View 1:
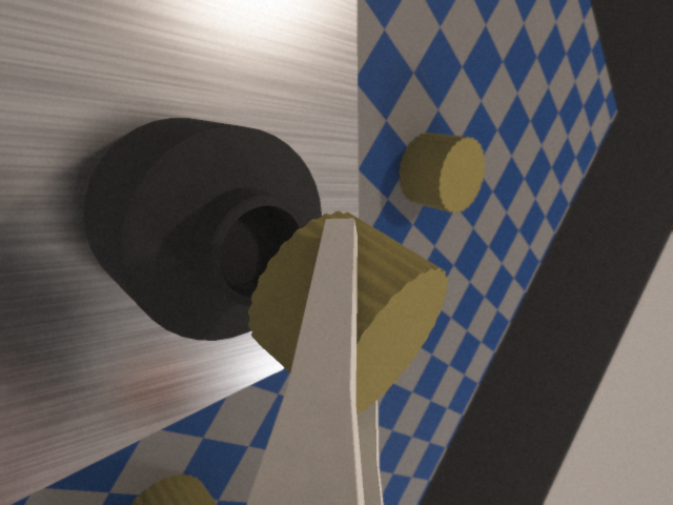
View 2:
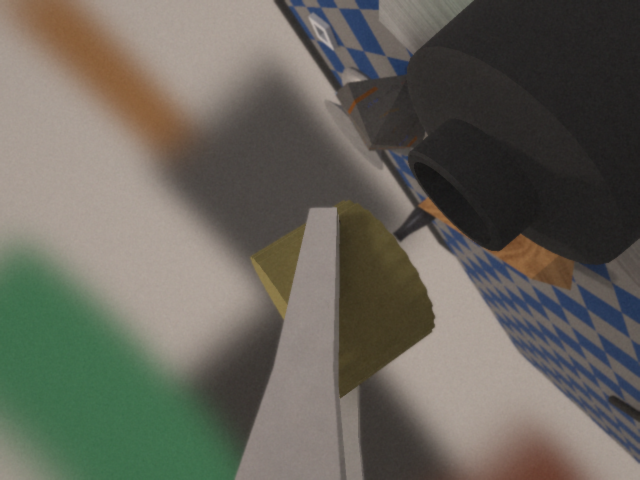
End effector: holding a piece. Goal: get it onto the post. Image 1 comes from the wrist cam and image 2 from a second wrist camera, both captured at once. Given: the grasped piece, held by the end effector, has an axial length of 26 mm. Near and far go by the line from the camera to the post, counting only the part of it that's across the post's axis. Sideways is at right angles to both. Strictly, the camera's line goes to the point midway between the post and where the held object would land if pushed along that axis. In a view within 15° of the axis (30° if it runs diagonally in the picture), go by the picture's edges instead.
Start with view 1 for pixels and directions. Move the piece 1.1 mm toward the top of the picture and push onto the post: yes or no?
No. Swing the piece's rear end 8.2 degrees toward the top of the picture and 16.0 degrees toward the viewer, pivoting on its leading end. Then make that move, and slide it straight on.
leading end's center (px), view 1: (311, 282)
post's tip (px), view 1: (263, 252)
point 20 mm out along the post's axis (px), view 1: (306, 274)
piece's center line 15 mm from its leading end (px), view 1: (357, 316)
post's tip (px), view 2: (450, 203)
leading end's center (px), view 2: (382, 267)
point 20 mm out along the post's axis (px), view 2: (388, 256)
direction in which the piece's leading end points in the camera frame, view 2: [0.83, -0.51, 0.22]
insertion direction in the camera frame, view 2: [0.75, -0.66, -0.05]
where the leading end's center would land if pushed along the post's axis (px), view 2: (453, 205)
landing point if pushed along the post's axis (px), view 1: (260, 255)
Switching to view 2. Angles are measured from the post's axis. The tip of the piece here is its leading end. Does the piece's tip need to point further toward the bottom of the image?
No
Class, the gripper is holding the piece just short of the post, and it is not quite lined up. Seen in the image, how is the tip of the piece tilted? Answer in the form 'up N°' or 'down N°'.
down 7.0°
